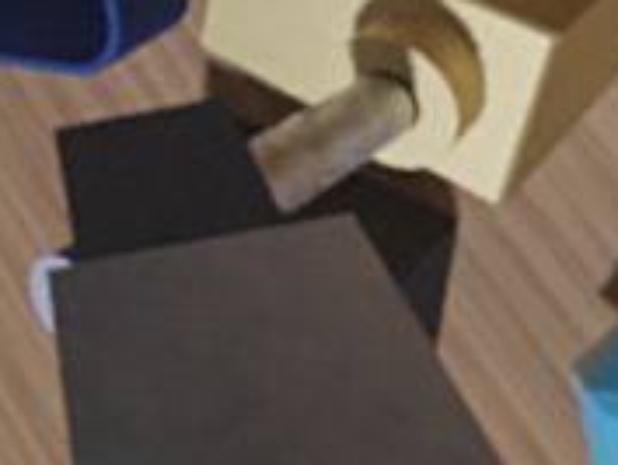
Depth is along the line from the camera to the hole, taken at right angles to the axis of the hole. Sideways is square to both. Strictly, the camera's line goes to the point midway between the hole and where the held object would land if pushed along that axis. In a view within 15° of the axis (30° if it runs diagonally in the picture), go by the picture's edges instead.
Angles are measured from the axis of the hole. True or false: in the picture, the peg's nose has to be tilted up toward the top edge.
True
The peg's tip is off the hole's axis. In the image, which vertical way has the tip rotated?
Down
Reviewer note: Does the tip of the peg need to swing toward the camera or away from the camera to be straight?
The tip needs to swing 5° toward the camera.
